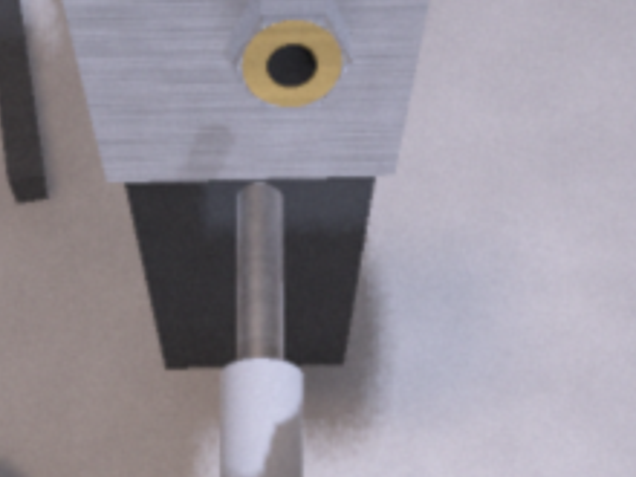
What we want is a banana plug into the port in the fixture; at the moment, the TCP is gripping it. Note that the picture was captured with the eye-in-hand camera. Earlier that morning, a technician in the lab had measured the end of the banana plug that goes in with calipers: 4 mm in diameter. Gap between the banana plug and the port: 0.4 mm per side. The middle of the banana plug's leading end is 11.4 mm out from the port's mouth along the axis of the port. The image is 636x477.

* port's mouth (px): (291, 65)
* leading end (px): (259, 192)
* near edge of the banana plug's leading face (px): (258, 182)
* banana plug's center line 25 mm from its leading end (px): (261, 454)
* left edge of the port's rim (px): (265, 67)
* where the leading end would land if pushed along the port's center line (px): (256, 94)
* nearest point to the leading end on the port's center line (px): (297, 165)
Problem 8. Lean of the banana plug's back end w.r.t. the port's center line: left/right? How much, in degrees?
left, 1°
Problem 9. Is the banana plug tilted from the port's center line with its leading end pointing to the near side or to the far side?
near side
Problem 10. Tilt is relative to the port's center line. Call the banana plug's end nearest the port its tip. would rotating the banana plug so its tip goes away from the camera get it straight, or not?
yes
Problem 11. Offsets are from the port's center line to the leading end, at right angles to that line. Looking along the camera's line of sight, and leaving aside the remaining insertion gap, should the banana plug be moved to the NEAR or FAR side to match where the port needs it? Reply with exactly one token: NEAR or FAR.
NEAR
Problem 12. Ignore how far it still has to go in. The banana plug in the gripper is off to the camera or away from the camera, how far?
Away from the camera, 2.9 mm.
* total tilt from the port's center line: 6°
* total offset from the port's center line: 4.5 mm
